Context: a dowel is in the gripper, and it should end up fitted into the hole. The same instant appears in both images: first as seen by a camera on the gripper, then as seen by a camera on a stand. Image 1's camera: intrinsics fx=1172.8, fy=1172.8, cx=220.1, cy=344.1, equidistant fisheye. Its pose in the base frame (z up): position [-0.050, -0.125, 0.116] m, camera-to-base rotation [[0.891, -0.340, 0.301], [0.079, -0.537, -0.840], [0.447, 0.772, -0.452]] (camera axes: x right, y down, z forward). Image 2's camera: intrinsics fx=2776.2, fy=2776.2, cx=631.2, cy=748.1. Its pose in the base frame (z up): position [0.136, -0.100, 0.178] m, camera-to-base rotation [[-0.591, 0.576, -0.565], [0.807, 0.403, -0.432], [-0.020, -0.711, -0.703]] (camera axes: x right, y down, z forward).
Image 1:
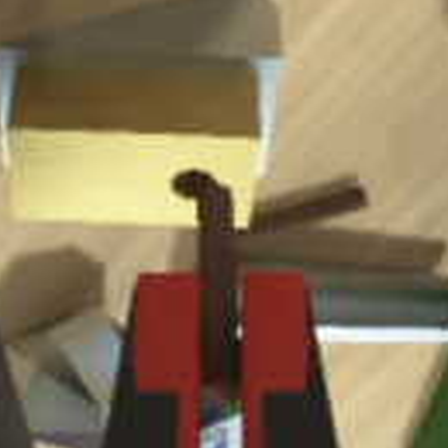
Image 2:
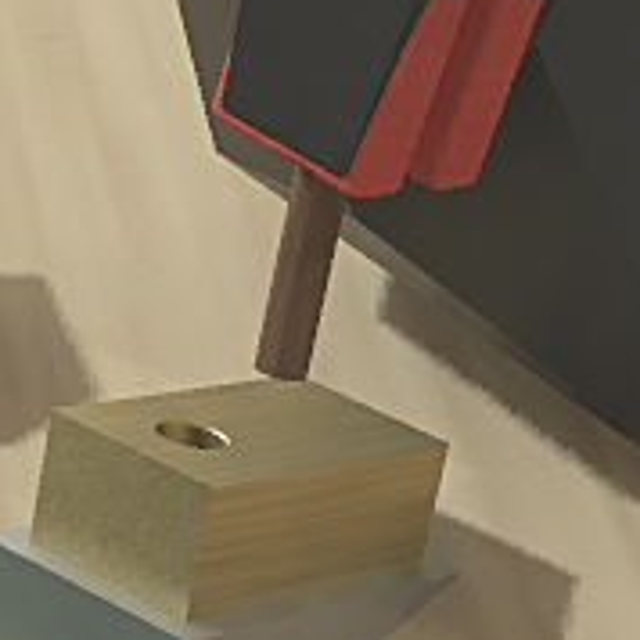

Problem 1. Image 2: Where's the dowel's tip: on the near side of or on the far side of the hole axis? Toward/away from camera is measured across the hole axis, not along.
Near side
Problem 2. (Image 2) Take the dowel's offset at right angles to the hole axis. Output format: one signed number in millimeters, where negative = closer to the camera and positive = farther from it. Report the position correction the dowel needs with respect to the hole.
8
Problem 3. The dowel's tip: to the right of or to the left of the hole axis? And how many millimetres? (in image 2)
6 mm right
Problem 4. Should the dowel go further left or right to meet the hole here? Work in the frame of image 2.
left
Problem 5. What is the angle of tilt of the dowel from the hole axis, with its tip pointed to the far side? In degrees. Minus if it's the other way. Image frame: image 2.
2
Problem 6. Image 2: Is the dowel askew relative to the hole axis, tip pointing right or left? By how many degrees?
0 degrees
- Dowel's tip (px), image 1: (214, 195)
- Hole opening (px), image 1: (193, 184)
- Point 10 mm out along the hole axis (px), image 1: (193, 241)
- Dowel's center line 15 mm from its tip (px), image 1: (218, 289)
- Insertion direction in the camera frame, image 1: [-0.01, -0.84, 0.54]
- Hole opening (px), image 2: (192, 435)
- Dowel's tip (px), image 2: (280, 371)
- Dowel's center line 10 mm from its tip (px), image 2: (304, 260)
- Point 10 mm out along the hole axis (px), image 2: (213, 329)
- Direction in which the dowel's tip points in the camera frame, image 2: [-0.25, 0.88, 0.41]
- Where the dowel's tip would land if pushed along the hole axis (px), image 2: (258, 478)
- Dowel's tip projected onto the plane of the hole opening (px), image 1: (214, 138)
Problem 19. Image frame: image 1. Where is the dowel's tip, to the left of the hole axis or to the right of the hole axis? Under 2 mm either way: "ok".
Right
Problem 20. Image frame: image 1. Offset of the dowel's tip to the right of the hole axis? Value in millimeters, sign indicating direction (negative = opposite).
3
